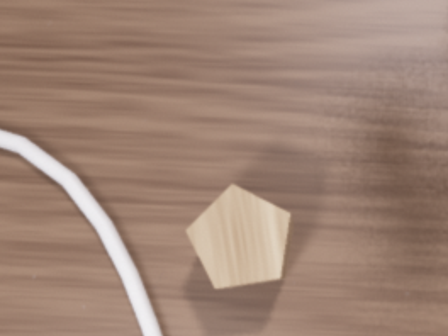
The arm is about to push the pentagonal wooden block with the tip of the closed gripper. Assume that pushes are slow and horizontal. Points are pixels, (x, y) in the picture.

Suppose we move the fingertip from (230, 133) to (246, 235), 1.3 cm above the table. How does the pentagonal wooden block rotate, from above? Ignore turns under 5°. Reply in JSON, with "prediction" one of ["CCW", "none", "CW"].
{"prediction": "none"}
